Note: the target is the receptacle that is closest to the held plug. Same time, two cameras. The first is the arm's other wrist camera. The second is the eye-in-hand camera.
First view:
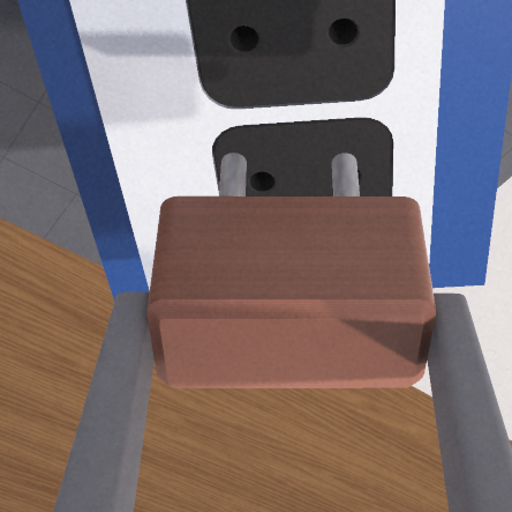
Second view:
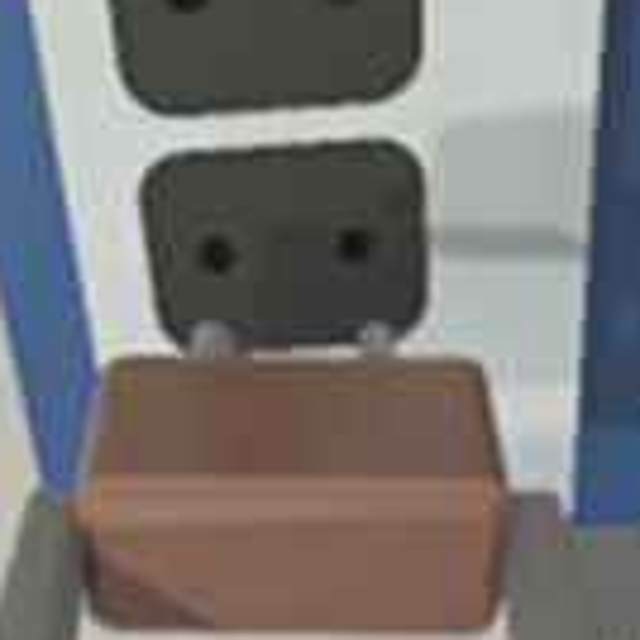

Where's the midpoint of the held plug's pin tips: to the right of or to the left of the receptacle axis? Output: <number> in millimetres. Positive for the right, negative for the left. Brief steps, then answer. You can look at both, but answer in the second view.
Tip at (294, 337), receptacle at (286, 252)
Gap along the axis ≈ 31.7 mm
Pushed straight in, it lands at (294, 219)
Its miss has a component of 7.9 px to the right
Scale that way ≈ 7.36 px/mm
Offset = 7.9 / 7.36 = 1.1 mm
=> 1.1
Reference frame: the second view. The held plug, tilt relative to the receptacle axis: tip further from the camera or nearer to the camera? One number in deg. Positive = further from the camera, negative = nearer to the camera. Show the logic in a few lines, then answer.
Tip at (294, 337)
30 mm back along its center line: (293, 487)
If it were straight, that would be at (293, 487)
The difference has a component of 0.3 px further from the camera
At about 8.15 px/mm, that's 0.3 / 8.15 = 0.0 mm
Its rear end leans asin(0.0 / 30) = 0° that way
=> 0
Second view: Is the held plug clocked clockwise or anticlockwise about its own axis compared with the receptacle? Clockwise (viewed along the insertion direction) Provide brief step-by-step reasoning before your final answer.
Across its tip, its midline runs from (195, 336) to (393, 337)
Matched to the receptacle, that would run from (195, 343) to (393, 330)
So it's rolled about 5° clockwise
=> clockwise
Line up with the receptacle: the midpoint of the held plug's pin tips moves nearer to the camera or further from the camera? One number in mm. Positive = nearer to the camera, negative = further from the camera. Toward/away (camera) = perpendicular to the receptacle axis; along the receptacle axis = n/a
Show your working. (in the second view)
The second view: tip at (294, 337), receptacle at (286, 252)
The first view: tip at (289, 161), receptacle at (293, 36)
Let g be the gap along the axis, d the offset away from the second view's camera, and s the offset to the right in the second view
s ≈ 1.1 mm
In the second view it looks 9.6 mm out along the axis: 0.44 g + 0.9 d - 0.01 s = 9.6
In the first view it looks 20.4 mm out along the axis: 0.51 g - 0.86 d - 0.03 s = 20.4
Solving: g = 31.8 mm, d = -4.9 mm
=> -4.9
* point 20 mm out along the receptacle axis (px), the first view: (294, 97)
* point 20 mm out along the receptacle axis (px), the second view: (285, 324)
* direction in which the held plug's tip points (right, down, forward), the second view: [0.00, -0.62, 0.78]
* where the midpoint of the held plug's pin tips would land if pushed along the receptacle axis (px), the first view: (287, 58)
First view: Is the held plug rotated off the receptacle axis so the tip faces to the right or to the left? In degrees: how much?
0°
